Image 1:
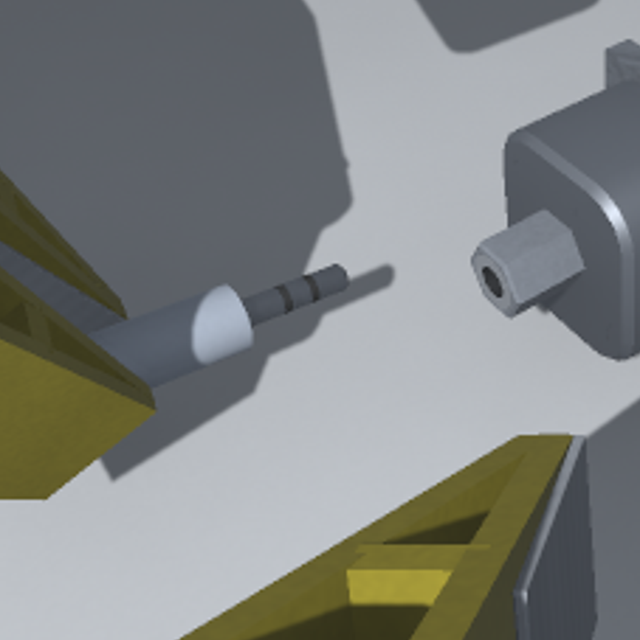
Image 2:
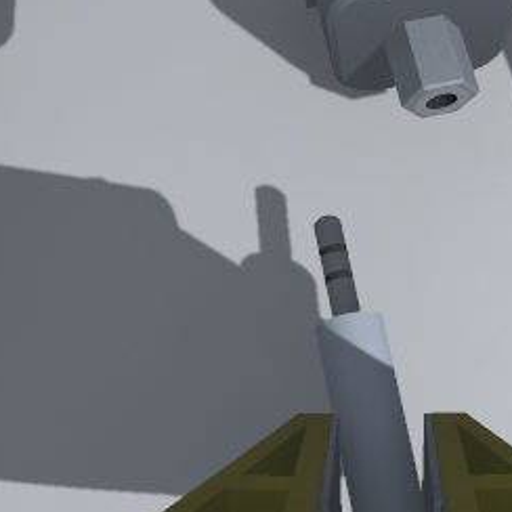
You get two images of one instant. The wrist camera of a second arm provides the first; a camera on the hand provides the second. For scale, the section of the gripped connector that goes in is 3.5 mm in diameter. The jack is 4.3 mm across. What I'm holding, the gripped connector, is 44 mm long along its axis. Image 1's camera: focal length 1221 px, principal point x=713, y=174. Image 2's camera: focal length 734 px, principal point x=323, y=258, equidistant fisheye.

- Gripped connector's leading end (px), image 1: x=343, y=275
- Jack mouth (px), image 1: x=492, y=282
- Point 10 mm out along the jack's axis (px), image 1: x=420, y=320
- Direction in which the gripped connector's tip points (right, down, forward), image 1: [0.72, -0.30, 0.63]
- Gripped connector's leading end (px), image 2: x=326, y=219
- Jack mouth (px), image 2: x=441, y=101
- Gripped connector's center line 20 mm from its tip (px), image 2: x=358, y=370
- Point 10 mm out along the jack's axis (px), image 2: x=462, y=173
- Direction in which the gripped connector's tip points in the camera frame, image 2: [-0.19, -0.91, 0.37]
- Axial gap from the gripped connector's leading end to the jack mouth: 11 mm
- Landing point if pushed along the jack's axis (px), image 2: x=310, y=144
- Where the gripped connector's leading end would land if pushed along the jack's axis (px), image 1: x=417, y=239
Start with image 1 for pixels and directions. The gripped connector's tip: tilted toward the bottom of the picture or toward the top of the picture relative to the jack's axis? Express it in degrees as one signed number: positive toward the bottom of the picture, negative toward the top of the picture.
+5
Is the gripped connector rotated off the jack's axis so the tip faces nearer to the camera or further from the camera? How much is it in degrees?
Further, 5 deg
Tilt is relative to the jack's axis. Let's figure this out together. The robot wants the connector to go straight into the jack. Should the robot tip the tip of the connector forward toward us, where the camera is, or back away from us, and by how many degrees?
Forward toward us, 5 degrees.
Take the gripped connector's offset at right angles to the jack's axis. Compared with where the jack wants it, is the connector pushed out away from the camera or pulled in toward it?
Pushed out
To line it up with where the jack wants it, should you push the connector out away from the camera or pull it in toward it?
Pull in
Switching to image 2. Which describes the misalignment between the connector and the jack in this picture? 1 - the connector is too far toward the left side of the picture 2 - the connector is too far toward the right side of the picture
1
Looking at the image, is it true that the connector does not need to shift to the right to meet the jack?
No
